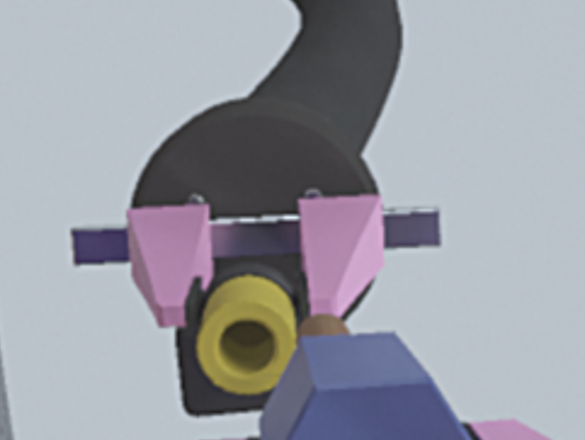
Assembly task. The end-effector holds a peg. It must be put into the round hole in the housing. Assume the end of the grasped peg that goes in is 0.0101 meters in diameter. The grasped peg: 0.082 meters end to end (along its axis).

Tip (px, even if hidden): [322, 339]
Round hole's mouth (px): [246, 348]
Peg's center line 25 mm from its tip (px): [333, 367]
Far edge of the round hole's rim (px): [247, 375]
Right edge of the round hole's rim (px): [275, 347]
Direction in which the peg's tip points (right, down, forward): [0.00, -0.07, 1.00]
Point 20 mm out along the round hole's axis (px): [243, 380]
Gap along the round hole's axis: 10.5 mm
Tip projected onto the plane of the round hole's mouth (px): [320, 324]
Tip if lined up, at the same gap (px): [244, 364]

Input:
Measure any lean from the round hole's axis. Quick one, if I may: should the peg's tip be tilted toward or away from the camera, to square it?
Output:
Toward

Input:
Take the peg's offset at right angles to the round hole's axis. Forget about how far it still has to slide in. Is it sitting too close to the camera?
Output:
Yes

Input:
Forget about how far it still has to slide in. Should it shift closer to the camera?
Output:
No

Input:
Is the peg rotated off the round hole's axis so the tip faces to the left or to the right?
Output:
Left
